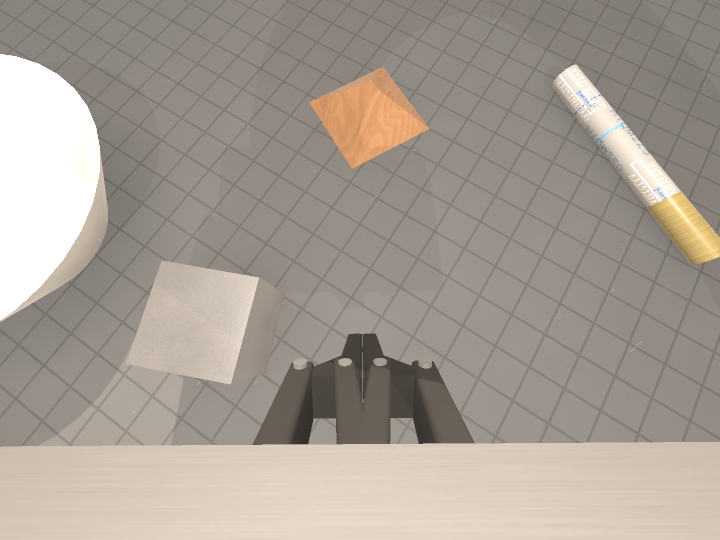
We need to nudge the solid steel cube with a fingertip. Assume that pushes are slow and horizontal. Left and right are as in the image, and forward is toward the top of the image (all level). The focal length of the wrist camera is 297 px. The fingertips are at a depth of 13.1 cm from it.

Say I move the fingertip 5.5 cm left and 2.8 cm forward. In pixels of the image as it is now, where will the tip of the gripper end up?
(244, 288)

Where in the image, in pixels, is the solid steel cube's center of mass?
(219, 322)

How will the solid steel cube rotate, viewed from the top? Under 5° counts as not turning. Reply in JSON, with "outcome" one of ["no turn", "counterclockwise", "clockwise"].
{"outcome": "counterclockwise"}

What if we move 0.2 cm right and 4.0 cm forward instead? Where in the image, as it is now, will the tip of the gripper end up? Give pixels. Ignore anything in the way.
(366, 263)

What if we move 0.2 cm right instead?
(366, 350)

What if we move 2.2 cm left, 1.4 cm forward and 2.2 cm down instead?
(321, 321)

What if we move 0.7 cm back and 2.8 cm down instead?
(362, 362)

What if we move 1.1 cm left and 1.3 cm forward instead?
(339, 320)

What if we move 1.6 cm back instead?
(362, 388)
